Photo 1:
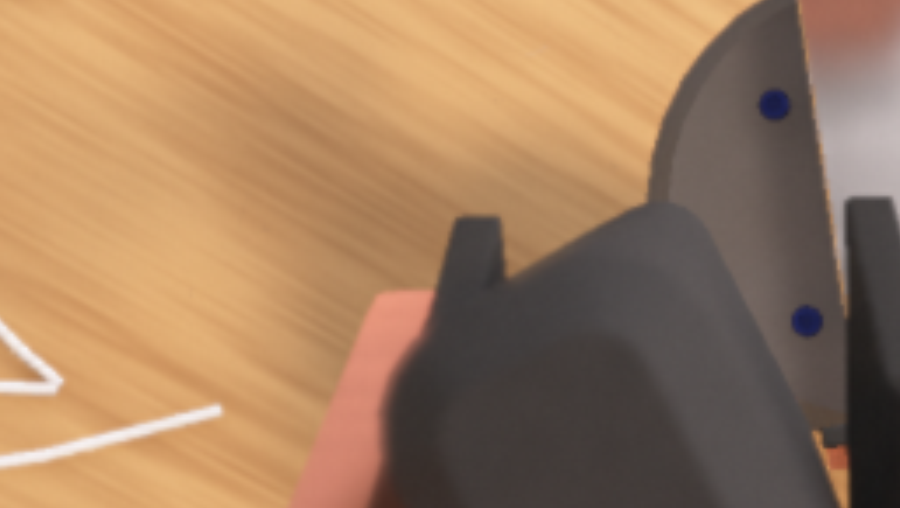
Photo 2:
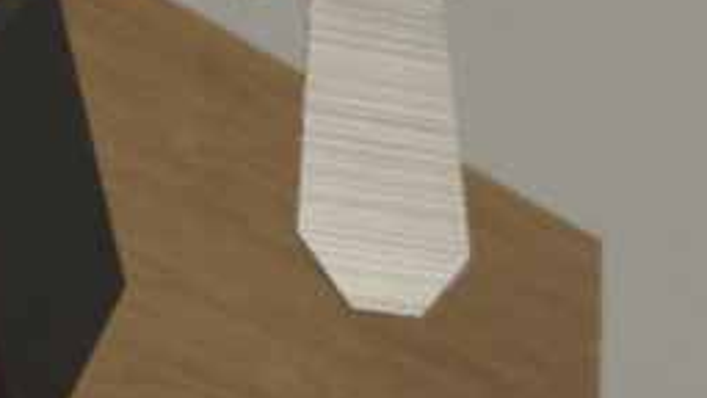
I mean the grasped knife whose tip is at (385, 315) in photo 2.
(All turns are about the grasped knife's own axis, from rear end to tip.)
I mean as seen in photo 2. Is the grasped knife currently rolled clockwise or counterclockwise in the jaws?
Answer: Clockwise
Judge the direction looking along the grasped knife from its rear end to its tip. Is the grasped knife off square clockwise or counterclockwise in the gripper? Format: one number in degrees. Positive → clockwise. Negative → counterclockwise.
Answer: -25
